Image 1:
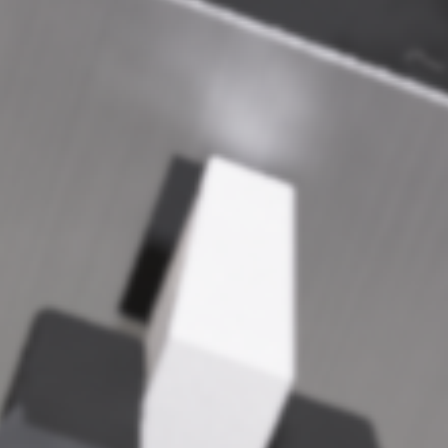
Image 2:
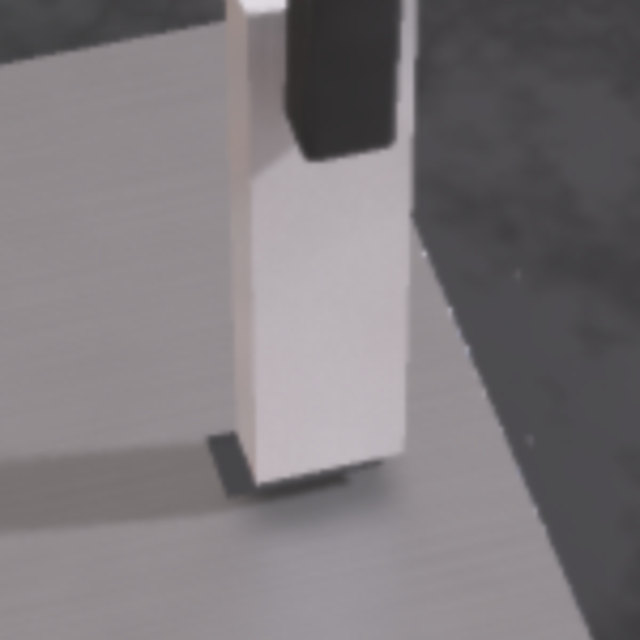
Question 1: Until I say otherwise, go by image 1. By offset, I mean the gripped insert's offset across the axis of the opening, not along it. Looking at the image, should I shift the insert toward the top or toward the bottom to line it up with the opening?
Shift it toward the bottom of the image.

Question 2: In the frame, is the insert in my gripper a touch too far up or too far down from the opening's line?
up

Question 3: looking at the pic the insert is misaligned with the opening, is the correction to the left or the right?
to the left

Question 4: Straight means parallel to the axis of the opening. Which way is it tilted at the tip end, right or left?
right

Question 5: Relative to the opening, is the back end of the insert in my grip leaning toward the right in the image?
No

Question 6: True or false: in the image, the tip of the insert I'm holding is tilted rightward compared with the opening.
True
